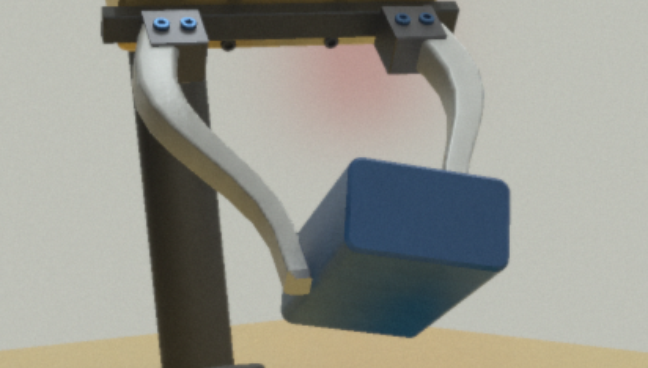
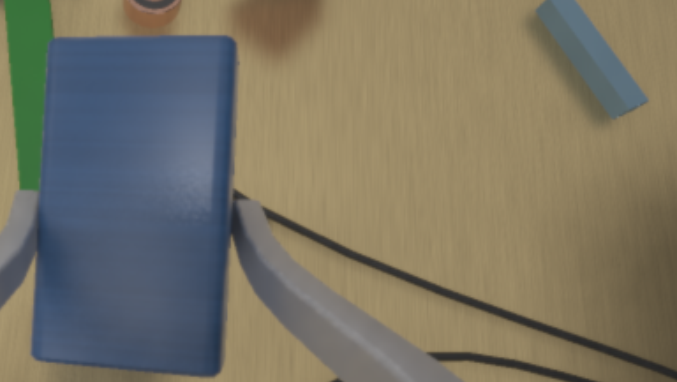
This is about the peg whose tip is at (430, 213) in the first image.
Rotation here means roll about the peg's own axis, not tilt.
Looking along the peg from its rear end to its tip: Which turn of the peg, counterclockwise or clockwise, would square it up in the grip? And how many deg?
clockwise, 12.7 degrees

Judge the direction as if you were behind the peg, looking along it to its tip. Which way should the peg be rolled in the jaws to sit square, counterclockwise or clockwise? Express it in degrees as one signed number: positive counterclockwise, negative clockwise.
-12.7

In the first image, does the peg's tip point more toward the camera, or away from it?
toward

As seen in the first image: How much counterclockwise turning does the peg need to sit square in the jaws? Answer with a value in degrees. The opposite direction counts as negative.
12.7
